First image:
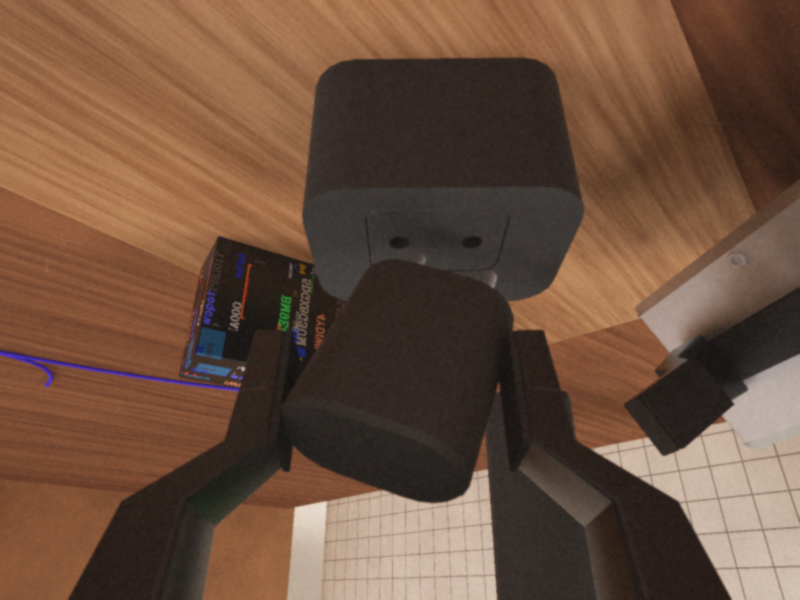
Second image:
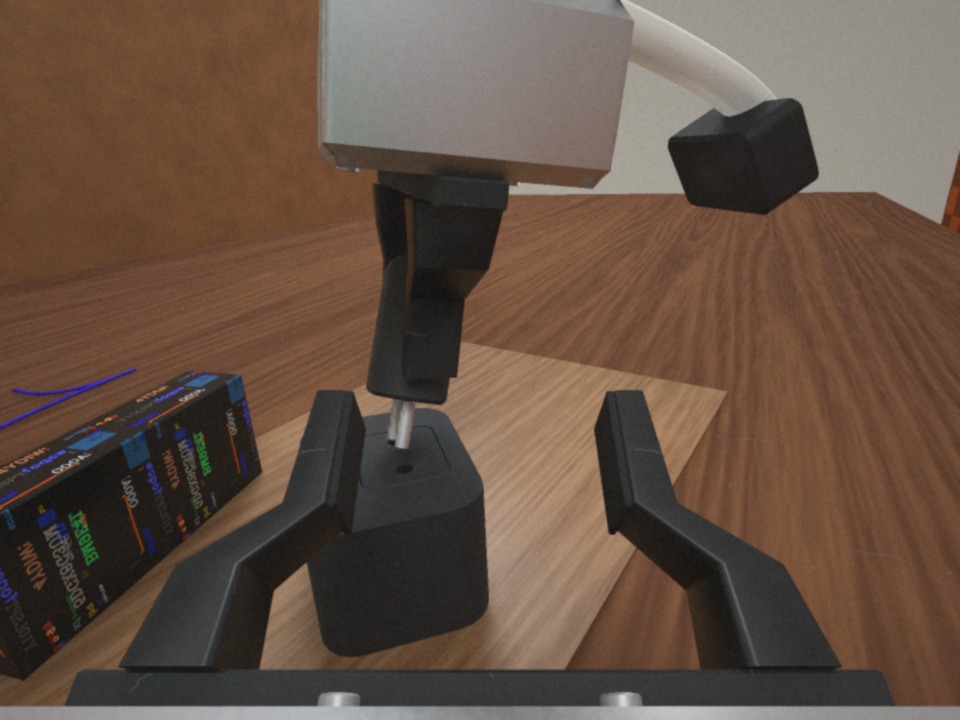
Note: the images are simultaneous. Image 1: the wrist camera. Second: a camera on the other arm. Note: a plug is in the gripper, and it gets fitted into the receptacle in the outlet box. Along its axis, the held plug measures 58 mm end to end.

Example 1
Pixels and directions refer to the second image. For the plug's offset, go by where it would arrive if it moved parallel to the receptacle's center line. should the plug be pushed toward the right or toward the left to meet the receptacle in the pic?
toward the right
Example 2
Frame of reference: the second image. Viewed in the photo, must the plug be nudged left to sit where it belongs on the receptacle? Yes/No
No
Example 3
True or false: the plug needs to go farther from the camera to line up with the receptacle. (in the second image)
True
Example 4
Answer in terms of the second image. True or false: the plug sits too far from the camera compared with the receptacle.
False
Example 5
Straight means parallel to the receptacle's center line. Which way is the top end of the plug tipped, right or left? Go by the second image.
It's tipped right.
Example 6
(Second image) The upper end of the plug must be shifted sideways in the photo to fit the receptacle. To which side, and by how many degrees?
Left, 15°
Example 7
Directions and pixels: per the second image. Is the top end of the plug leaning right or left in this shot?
Right.
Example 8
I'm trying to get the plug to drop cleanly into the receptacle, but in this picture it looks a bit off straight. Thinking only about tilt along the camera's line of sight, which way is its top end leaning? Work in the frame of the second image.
Away from the camera
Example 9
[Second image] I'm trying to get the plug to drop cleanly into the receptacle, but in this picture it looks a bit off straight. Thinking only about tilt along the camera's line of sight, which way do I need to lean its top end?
Toward the camera
